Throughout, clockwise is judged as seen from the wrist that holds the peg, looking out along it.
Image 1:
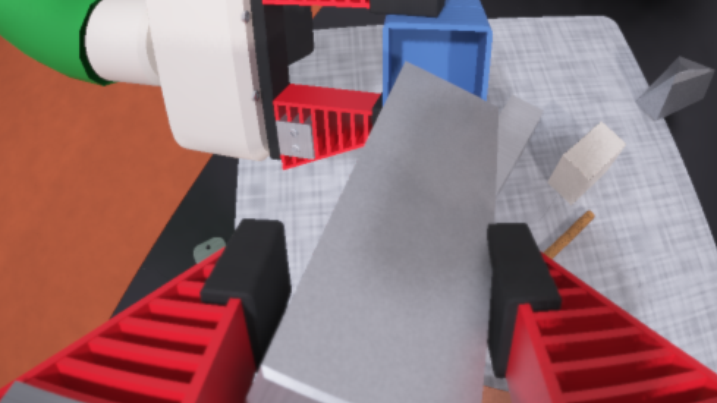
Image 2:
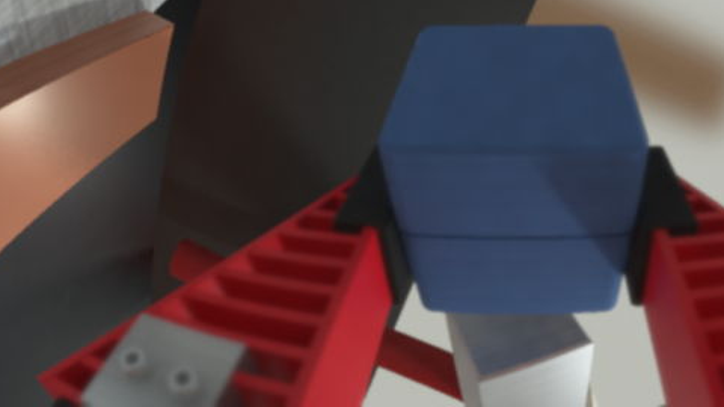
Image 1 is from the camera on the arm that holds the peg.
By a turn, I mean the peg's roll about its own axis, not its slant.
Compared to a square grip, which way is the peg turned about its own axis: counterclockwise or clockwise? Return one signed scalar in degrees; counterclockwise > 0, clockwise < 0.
-23
